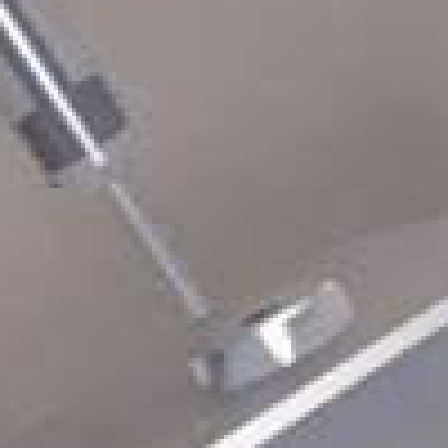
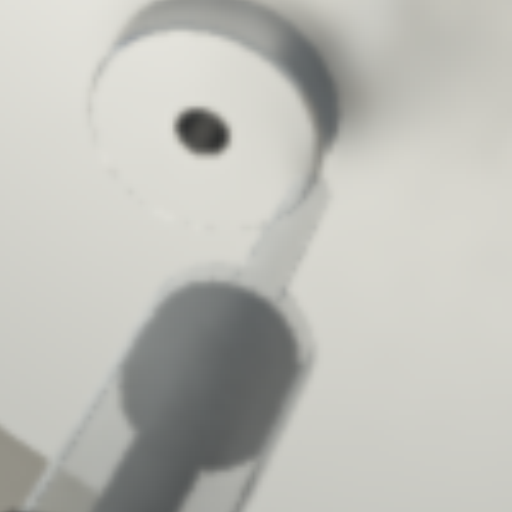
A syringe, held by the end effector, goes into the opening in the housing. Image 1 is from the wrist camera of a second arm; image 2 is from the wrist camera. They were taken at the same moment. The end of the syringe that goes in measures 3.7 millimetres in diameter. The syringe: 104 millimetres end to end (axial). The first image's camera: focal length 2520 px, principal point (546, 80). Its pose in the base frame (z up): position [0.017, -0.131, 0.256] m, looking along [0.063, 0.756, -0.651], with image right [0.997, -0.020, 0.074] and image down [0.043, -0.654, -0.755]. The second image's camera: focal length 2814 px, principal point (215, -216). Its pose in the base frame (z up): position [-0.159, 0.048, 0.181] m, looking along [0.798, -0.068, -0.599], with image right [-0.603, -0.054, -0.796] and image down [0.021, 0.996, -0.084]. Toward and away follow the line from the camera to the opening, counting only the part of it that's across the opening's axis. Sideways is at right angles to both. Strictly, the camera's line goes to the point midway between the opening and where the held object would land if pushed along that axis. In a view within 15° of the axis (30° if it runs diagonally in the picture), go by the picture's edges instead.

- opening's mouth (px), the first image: (260, 314)
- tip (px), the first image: (205, 321)
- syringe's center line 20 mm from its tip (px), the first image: (105, 172)
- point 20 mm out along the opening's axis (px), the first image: (175, 150)
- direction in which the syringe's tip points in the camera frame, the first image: [0.51, 0.83, 0.23]
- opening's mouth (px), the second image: (202, 132)
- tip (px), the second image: (311, 192)
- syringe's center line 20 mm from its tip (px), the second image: (237, 326)
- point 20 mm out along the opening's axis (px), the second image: (112, 297)
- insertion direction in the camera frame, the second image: [0.30, -0.45, 0.85]
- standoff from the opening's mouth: 1.3 mm
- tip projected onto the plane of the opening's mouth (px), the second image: (315, 182)
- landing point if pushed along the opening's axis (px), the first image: (210, 331)
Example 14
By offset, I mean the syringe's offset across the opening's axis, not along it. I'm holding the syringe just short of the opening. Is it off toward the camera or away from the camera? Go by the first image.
It's off away from the camera.
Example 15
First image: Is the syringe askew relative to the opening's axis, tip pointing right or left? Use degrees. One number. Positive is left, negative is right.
-6.0
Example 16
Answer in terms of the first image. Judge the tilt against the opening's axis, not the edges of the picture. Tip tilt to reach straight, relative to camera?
6.6° toward the camera.
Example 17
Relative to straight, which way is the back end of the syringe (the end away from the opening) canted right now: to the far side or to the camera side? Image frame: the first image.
Camera side
